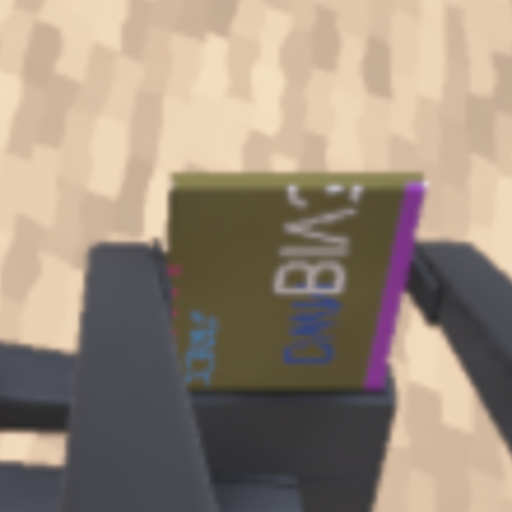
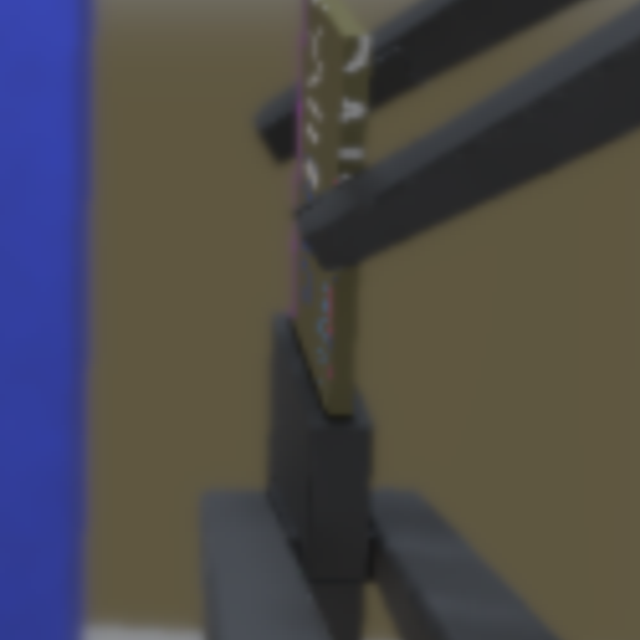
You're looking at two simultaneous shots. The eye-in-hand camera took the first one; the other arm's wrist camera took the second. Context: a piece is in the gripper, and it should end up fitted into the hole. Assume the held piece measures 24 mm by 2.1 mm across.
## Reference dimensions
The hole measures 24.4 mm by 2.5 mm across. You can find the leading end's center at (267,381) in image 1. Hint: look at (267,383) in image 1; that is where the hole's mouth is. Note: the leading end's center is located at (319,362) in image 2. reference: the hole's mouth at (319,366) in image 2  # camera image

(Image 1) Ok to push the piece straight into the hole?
Yes. It's lined up and straight, so slide it straight in.

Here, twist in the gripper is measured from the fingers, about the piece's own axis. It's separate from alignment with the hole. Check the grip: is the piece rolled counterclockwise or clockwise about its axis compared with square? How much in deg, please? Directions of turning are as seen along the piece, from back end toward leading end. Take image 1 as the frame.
0.0°
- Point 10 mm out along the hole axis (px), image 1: (276,325)
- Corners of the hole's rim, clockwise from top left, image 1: (152,374), (380,373), (384,393), (154,393)
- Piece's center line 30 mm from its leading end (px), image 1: (295,192)
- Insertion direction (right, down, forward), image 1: [0.02, 0.73, 0.68]
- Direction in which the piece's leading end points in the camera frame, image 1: [0.02, 0.73, 0.68]
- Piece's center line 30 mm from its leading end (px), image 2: (333,29)
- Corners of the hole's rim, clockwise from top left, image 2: (287,317), (314,317), (356,421), (325,421)
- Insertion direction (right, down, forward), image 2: [0.02, 0.95, 0.32]
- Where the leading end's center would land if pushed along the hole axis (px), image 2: (319,366)
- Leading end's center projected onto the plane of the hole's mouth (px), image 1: (267,383)
